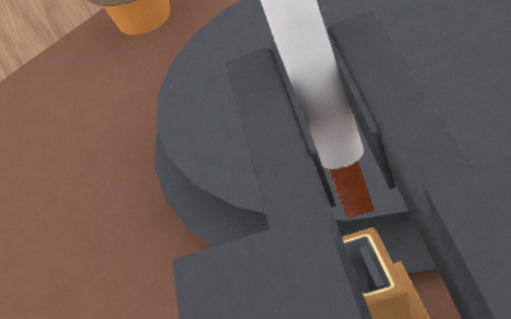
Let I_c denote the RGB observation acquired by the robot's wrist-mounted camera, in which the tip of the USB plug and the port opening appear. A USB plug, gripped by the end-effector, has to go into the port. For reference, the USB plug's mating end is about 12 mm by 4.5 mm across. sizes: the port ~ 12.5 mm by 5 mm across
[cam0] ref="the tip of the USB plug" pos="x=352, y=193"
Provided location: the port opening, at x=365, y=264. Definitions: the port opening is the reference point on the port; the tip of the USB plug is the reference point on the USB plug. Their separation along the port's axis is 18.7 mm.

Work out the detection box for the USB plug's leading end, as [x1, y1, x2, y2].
[330, 169, 375, 220]

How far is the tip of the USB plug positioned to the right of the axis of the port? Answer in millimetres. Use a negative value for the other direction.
+0.7

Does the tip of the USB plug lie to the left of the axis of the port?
No

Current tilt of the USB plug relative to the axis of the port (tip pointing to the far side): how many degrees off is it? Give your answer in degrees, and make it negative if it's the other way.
-6

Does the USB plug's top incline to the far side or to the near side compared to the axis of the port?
Far side

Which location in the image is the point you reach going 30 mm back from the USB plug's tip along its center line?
x=302, y=45

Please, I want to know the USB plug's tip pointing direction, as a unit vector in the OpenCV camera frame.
[0.39, 0.80, 0.46]

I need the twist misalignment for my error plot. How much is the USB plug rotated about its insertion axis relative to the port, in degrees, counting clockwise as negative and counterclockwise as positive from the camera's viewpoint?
-3°

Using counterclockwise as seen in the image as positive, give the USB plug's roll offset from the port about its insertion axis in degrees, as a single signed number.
-3

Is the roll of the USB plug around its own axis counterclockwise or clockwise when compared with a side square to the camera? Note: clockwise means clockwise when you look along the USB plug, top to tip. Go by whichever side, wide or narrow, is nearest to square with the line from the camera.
Counterclockwise

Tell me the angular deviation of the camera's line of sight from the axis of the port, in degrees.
41°

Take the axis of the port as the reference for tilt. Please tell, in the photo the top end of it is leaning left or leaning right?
left

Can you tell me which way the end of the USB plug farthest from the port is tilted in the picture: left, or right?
Left

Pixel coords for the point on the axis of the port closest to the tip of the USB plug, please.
x=347, y=191

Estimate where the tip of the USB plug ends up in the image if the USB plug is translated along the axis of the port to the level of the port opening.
x=370, y=266

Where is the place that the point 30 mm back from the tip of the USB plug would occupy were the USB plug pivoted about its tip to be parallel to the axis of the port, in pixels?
x=317, y=53
